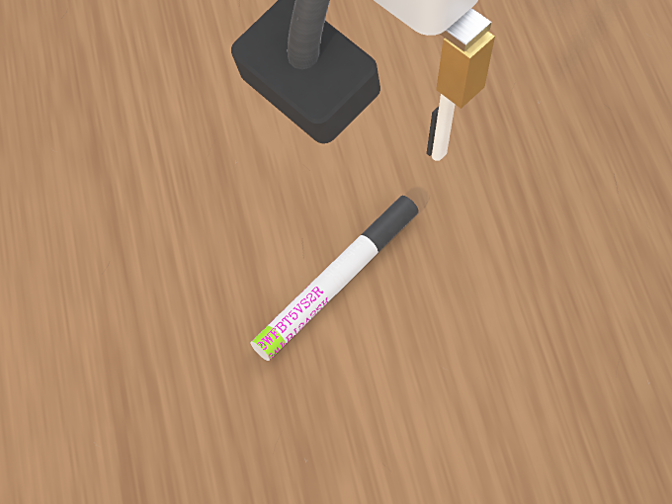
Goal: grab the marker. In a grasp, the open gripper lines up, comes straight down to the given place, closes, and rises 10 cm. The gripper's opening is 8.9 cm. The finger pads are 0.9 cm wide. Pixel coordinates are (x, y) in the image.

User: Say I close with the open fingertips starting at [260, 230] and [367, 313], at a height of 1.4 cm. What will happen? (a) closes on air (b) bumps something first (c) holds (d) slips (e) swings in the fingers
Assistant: d
